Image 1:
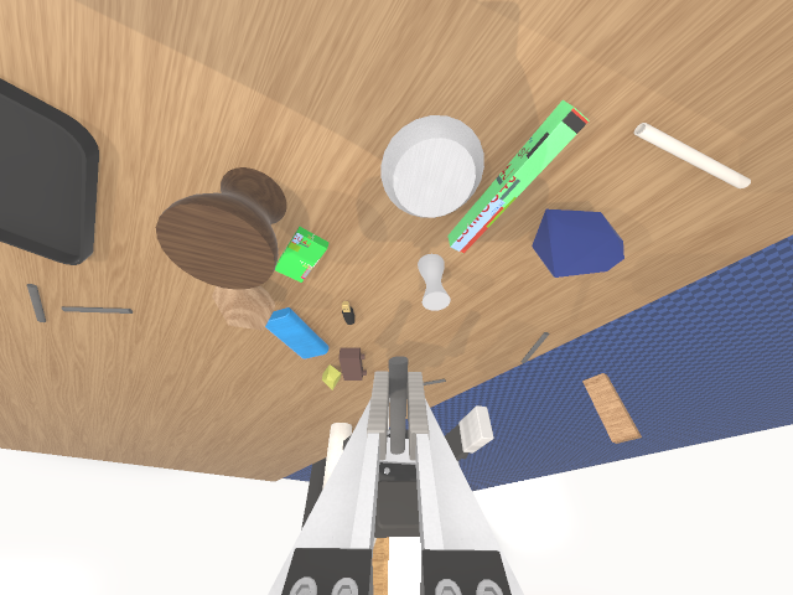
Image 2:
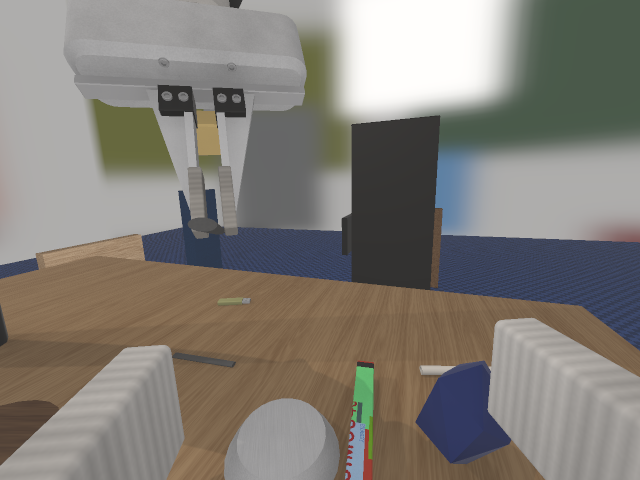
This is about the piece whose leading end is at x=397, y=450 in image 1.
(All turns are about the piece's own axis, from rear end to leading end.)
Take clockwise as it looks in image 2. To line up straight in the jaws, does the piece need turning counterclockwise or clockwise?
Counterclockwise
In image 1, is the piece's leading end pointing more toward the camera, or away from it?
Away
